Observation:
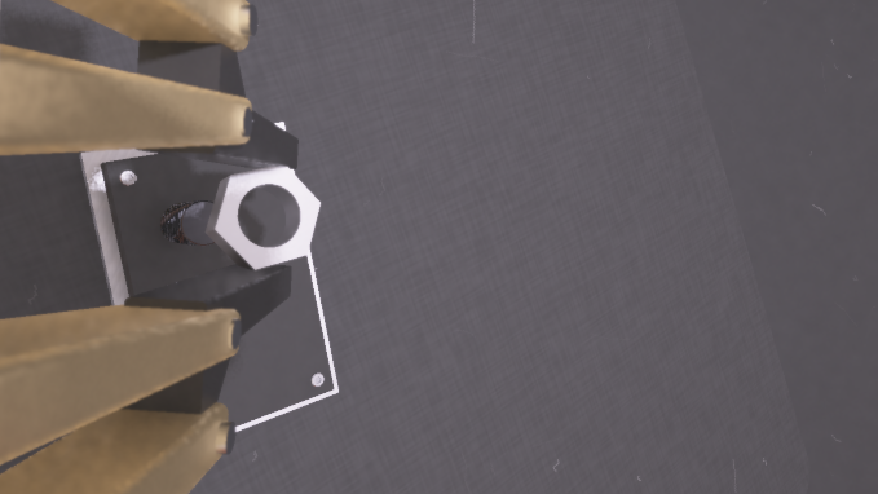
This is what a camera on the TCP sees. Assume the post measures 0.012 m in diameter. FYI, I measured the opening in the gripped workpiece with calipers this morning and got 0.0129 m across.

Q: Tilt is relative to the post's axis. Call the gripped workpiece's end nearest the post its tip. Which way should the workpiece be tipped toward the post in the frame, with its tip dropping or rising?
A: rising
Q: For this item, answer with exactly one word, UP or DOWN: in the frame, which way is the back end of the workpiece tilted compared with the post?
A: UP
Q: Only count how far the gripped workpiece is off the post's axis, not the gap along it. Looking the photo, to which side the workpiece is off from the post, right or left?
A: Right
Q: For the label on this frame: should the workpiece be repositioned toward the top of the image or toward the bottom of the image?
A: Bottom
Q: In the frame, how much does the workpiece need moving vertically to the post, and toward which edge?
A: 0.7 mm, toward the bottom edge
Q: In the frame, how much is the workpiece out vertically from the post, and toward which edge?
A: 0.7 mm, toward the top edge
